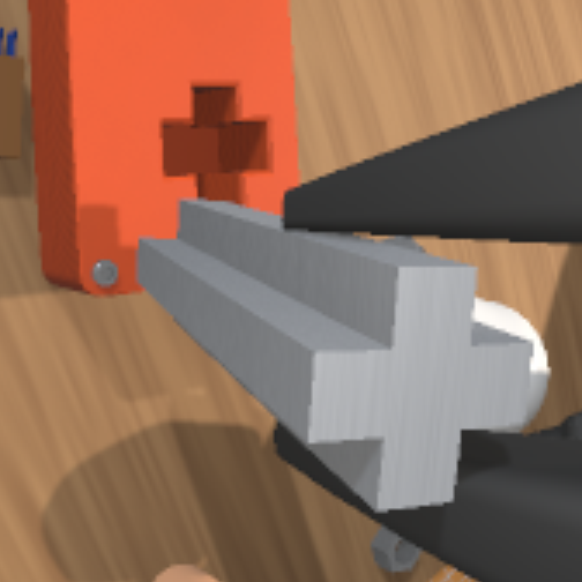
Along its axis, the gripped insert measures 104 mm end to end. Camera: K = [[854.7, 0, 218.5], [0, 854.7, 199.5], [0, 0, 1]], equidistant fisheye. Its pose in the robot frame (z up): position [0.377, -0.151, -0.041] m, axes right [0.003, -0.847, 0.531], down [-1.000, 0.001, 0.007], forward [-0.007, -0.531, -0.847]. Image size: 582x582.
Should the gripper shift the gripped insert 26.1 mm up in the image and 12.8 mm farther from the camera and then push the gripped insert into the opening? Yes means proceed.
No. Tilt the gripped insert's back end 4 degrees up in the image and 17 degrees farther from the camera, pivoting on its tip. Roll it 5 degrees counterclockwise, as seen from its back end. Then make that move, and slide it straight in.

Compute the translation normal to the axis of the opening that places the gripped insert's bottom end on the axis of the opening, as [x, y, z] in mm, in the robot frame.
[25.8, -13.3, 0.0]

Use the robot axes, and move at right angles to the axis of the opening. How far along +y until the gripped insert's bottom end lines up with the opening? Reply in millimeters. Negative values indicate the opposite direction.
-13.3

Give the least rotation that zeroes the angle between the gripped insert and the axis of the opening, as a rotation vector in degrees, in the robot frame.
[17, 3, 0]

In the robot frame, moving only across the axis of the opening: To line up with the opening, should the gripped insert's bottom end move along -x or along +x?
+x
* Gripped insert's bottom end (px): (197, 260)
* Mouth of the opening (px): (219, 147)
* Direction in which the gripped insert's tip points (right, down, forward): [-0.26, -0.07, 0.96]
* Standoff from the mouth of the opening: 12.3 mm
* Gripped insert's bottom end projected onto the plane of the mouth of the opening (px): (170, 257)
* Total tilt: 17 degrees
